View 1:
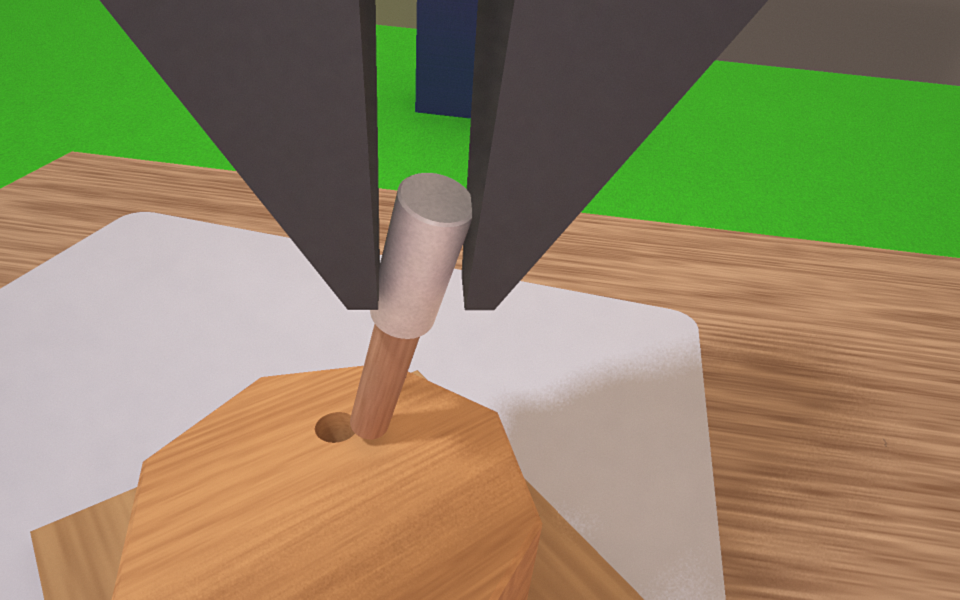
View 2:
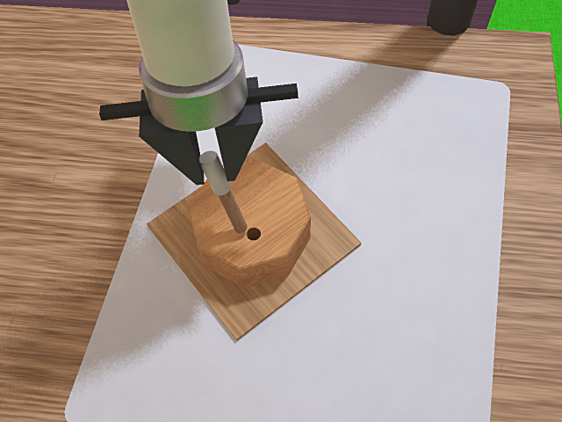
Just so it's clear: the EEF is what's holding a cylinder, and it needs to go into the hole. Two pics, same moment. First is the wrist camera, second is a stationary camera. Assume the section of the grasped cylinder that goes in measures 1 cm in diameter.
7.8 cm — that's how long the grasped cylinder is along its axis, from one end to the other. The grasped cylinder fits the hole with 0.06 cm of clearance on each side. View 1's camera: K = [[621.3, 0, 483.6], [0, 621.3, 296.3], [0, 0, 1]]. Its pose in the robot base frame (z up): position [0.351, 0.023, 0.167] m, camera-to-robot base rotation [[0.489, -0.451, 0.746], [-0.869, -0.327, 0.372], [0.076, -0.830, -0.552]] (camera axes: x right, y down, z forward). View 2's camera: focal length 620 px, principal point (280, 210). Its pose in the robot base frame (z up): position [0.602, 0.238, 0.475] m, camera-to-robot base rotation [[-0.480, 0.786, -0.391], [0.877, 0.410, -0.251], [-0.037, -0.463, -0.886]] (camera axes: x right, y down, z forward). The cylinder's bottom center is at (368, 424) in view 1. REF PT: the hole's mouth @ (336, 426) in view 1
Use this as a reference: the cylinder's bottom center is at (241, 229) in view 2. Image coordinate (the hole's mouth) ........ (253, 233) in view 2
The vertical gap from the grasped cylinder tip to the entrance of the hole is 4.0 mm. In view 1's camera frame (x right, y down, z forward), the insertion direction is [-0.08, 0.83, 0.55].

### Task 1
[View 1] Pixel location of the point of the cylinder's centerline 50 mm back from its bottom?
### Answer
(405, 301)

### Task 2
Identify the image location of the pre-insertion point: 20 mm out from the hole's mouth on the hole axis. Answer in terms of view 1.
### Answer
(332, 369)

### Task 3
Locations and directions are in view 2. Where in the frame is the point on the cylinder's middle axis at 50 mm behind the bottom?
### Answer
(220, 185)

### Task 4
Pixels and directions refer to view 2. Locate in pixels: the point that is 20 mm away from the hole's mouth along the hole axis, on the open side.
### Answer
(251, 222)

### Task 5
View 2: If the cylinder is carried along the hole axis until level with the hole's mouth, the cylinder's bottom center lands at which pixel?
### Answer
(242, 231)

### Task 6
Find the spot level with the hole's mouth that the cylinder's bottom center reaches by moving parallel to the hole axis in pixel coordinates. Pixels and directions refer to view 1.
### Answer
(369, 435)

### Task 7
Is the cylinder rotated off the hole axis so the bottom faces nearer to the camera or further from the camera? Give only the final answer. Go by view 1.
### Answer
Further

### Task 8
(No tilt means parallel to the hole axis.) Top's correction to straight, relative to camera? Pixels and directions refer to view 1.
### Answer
16.4° away from the camera.

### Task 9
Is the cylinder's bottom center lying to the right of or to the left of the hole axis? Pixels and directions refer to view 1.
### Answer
Right

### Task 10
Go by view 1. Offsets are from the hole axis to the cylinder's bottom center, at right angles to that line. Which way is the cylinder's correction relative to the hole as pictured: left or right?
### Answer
Left

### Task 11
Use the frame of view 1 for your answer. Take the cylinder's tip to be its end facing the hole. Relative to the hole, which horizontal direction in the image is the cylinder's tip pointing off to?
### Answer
Left

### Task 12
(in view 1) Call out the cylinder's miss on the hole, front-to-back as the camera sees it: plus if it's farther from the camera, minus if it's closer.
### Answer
-4.2 mm

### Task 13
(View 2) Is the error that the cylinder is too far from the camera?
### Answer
Yes

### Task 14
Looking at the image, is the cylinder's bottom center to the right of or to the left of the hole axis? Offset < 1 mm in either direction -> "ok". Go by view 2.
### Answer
Left

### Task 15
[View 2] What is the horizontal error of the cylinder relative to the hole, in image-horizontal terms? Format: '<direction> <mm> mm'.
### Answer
left 8.4 mm
